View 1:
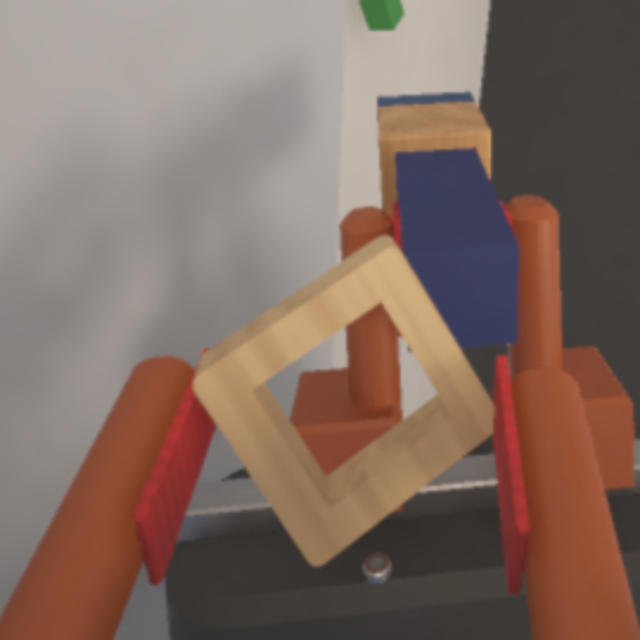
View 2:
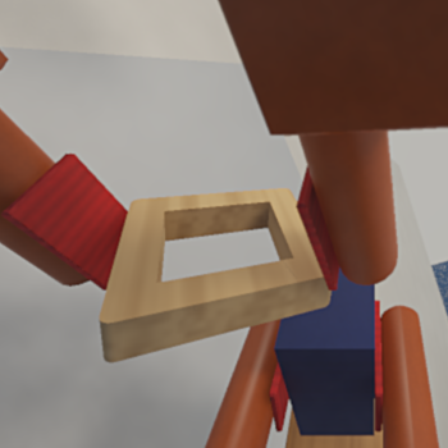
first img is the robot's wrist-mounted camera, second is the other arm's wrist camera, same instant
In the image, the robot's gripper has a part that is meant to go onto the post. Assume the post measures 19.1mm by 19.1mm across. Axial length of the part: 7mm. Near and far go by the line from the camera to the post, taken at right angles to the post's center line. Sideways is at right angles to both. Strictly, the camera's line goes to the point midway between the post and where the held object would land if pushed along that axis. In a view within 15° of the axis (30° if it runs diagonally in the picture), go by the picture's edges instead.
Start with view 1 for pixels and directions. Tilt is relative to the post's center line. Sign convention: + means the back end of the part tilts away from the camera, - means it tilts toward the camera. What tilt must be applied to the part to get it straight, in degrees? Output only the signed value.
+14.1

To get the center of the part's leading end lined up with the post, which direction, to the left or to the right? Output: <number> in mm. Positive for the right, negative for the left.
+18.5

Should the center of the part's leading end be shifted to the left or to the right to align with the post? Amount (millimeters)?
18.5 mm right

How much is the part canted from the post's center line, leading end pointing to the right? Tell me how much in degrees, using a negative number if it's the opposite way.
-9.8

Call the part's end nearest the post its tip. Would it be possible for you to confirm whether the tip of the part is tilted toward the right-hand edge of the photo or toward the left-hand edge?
It is tilted toward the left-hand edge.

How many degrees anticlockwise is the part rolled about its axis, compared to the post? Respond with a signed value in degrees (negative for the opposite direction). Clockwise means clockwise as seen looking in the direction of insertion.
+26.5

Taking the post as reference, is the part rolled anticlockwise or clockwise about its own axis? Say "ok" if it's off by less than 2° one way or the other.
anticlockwise

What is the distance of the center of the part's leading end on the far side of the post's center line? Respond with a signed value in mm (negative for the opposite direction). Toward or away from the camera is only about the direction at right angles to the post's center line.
+1.1

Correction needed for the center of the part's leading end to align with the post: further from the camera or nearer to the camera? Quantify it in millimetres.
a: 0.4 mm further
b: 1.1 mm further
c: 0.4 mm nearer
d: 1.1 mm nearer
d

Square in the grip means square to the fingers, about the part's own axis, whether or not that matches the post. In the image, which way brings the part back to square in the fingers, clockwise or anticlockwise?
clockwise
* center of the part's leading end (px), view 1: (350, 379)
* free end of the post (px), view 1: (462, 299)
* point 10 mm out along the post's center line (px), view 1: (471, 338)
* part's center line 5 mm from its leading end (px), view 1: (354, 397)
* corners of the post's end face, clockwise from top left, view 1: (403, 252), (518, 244), (518, 342), (408, 352)
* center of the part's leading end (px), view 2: (224, 264)
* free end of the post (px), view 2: (330, 301)
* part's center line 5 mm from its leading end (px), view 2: (225, 241)
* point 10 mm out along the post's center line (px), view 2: (326, 271)
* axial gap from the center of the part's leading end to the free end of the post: 14.4 mm
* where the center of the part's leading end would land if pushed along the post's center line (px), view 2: (240, 309)
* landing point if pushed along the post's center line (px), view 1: (353, 317)
